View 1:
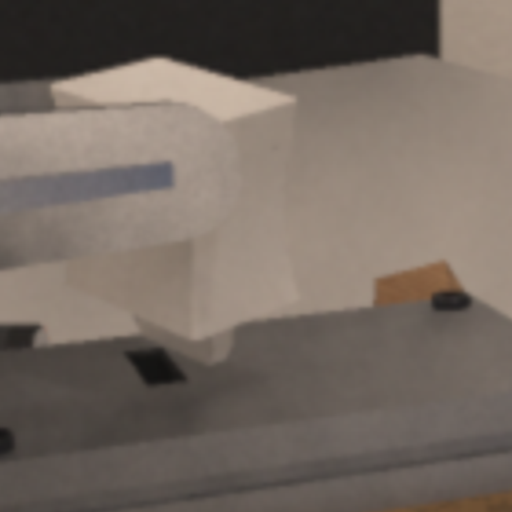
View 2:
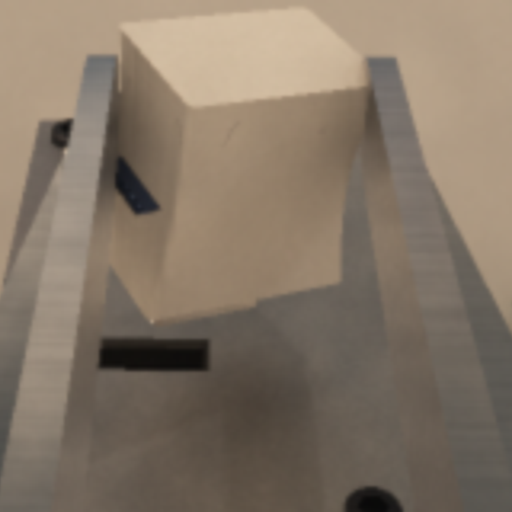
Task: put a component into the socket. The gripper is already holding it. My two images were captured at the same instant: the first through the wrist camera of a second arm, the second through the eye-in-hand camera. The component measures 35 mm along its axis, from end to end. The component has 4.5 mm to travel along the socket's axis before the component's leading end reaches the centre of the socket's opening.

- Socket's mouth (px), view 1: [155, 365]
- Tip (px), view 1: [182, 346]
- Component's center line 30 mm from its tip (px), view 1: [174, 132]
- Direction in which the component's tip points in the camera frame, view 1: [-0.01, 0.90, 0.44]
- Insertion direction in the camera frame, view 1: [0.04, 0.96, 0.28]
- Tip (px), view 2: [200, 309]
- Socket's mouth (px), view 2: [132, 354]
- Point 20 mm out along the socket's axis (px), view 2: [130, 209]
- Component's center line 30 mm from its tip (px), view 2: [244, 92]
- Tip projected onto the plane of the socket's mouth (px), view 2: [200, 340]
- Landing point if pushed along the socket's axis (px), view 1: [185, 379]

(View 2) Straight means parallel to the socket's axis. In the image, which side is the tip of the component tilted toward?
Left

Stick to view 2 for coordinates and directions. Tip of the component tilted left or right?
Left

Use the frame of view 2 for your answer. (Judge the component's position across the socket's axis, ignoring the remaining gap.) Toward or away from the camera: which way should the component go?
Toward the camera

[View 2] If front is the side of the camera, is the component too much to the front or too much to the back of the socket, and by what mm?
Too much to the back, 2.2 mm.

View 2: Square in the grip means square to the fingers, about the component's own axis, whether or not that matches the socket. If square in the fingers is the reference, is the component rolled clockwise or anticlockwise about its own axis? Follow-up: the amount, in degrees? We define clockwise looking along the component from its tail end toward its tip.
Anticlockwise, 29 deg

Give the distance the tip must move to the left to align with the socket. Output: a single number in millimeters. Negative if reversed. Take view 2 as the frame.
+8.3

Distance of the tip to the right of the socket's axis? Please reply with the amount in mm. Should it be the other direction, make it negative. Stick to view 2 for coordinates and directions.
+8.3

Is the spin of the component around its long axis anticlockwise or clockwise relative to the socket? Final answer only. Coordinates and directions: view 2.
Anticlockwise

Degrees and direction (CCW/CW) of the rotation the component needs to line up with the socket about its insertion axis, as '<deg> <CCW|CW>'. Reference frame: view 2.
29 CW
